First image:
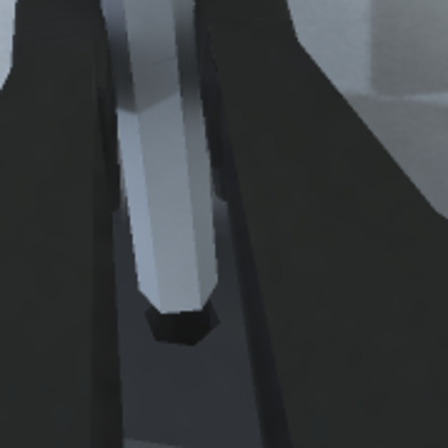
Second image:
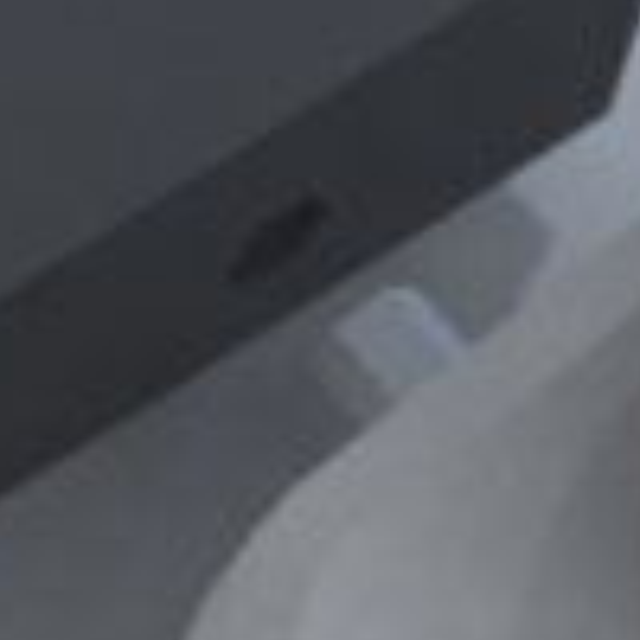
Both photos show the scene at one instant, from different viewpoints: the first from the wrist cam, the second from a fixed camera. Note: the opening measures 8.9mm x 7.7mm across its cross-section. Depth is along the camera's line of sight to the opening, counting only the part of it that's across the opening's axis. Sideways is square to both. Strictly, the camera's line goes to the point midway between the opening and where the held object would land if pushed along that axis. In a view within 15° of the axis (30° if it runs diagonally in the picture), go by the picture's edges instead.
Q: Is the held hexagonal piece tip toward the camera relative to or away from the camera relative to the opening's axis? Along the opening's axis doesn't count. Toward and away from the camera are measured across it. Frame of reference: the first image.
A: Toward
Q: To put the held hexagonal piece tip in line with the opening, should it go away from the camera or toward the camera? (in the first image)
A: Away
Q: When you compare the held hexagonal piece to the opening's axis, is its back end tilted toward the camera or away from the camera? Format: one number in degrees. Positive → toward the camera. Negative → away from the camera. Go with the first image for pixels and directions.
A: 0
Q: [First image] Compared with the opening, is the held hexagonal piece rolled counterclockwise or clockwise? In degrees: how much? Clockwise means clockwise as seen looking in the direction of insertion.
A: Counterclockwise, 17°
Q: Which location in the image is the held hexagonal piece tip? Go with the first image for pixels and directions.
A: (178, 285)
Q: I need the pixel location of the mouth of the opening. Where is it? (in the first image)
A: (181, 317)
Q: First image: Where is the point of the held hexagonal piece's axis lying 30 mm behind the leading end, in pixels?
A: (156, 81)
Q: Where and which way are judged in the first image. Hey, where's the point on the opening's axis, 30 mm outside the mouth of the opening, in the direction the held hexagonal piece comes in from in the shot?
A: (161, 128)
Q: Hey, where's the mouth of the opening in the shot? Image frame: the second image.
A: (276, 242)
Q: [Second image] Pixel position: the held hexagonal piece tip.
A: (363, 328)
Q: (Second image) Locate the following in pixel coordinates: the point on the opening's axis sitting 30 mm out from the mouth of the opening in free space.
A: (567, 573)
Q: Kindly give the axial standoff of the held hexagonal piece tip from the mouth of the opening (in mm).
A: 9.6 mm
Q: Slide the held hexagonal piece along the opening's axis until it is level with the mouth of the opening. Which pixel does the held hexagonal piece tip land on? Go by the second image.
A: (271, 223)
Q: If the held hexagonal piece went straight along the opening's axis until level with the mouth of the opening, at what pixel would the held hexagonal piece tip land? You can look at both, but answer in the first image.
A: (184, 341)
